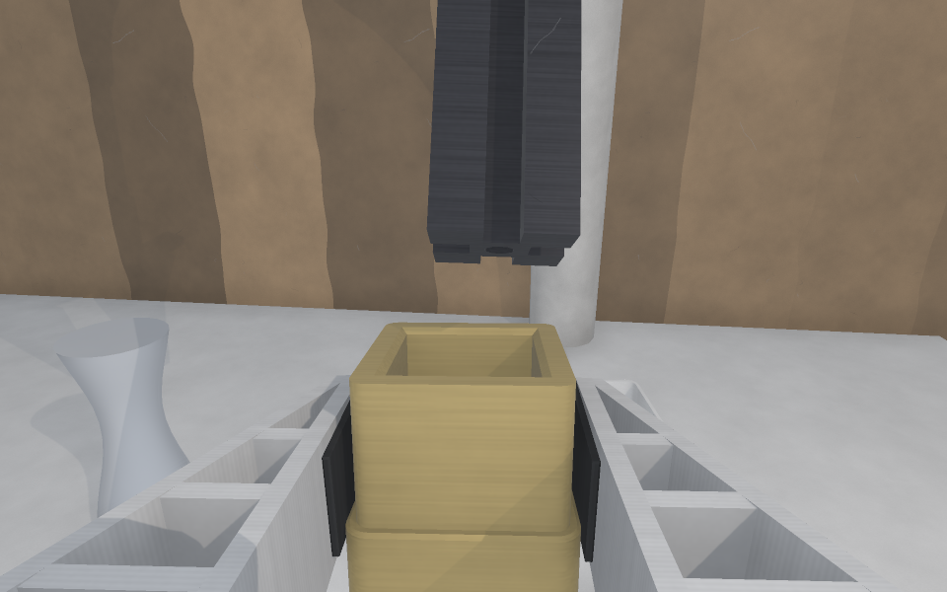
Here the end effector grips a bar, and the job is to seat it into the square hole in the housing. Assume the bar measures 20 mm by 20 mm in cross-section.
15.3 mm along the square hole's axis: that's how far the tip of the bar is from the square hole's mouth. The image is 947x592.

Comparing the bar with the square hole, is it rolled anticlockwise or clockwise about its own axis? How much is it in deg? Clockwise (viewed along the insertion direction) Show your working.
Across its leading end, its midline runs from [431, 247] to [567, 252]
Matched to the square hole, that would run from [431, 248] to [567, 251]
So it's rolled about 2° anticlockwise
So: Anticlockwise, 2°
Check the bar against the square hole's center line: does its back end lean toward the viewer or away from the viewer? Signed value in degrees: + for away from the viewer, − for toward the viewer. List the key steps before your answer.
If it were straight, the bar would be seen about 82° from end-on
It's seen about 104° from end-on
Its back end leans 104 - 82 = 22° away from the viewer, so its leading end points toward the viewer
So: +22
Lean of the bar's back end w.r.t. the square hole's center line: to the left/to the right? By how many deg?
Right, 2°
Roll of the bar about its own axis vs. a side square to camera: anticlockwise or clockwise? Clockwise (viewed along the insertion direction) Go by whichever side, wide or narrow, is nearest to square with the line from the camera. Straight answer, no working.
Anticlockwise
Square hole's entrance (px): [466, 348]
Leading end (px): [499, 250]
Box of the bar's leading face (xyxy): [426, 229, 580, 266]
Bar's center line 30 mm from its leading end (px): [504, 62]
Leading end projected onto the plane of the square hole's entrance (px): [498, 349]
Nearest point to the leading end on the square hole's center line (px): [466, 249]
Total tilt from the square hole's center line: 21°
